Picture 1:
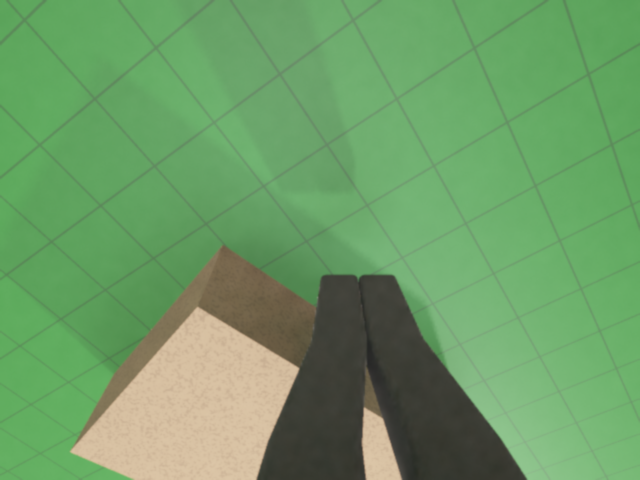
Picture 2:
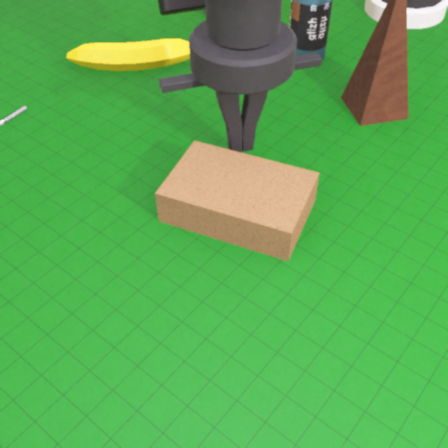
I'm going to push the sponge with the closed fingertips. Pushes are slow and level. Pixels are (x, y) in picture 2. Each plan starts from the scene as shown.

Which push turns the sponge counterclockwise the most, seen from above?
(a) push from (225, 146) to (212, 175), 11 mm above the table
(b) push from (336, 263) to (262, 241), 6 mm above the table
(a)

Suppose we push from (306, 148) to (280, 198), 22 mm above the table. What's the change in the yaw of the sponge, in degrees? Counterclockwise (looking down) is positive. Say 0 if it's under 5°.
-30

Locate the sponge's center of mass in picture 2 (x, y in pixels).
(238, 197)

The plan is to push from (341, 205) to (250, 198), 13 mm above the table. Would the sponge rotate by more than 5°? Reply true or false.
false

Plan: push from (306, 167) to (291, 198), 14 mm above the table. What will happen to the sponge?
It slides, and turns clockwise by about 20° (seen from above).

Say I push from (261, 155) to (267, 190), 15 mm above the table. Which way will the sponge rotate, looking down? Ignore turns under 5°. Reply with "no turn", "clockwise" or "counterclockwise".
clockwise
